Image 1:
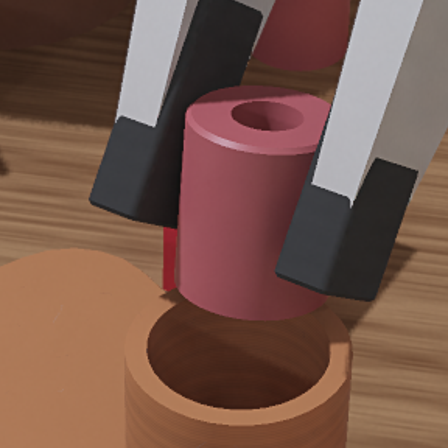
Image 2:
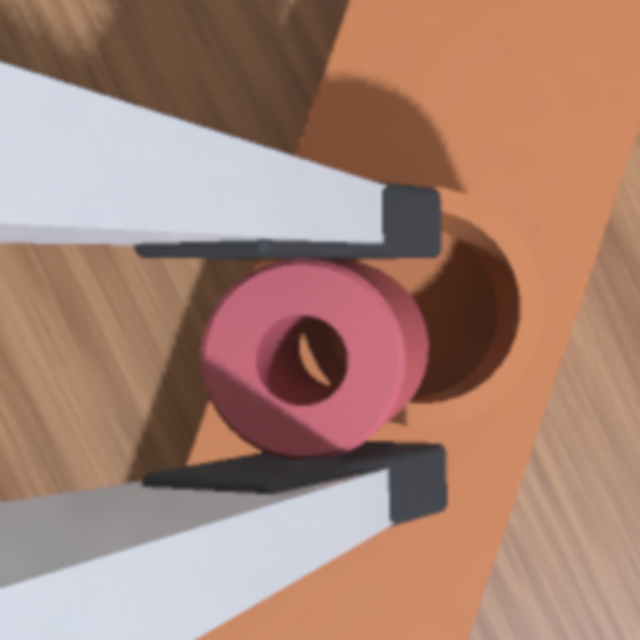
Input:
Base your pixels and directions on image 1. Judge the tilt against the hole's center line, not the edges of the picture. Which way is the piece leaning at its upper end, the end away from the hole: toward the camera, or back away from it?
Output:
Back away from it
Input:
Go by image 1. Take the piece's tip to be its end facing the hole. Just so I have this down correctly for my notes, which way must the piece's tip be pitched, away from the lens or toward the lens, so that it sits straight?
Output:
Away
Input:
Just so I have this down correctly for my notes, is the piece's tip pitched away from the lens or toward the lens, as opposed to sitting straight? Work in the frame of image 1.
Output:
Toward
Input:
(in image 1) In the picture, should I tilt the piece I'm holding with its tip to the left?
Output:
No
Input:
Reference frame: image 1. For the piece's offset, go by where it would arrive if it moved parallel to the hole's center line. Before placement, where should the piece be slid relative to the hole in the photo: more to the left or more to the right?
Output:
It should be slid more to the left.
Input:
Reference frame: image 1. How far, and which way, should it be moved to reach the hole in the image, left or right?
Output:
1.3 mm left
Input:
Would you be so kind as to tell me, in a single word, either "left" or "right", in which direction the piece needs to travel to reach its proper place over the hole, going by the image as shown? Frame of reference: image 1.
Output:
left
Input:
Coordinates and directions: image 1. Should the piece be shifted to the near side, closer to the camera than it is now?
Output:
Yes
